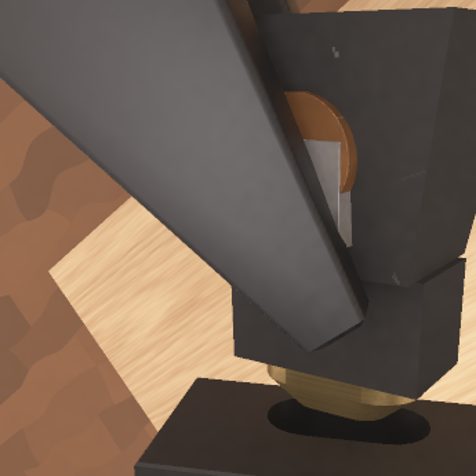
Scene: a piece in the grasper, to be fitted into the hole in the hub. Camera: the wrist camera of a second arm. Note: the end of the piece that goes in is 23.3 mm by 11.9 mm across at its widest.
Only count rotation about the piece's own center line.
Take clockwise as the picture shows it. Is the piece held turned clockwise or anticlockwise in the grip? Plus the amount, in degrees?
clockwise, 23°
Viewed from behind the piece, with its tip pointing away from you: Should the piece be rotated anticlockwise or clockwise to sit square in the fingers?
anticlockwise
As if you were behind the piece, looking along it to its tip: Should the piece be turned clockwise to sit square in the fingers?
no
